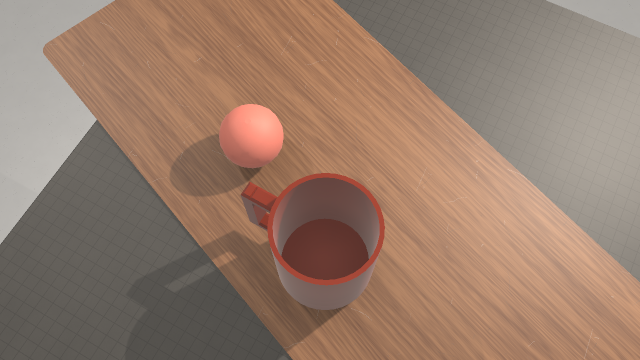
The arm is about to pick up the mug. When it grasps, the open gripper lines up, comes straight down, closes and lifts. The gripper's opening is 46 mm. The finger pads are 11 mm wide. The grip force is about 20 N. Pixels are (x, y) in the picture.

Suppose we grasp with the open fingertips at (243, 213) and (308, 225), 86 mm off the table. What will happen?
It's held firmly, and lifts cleanly.
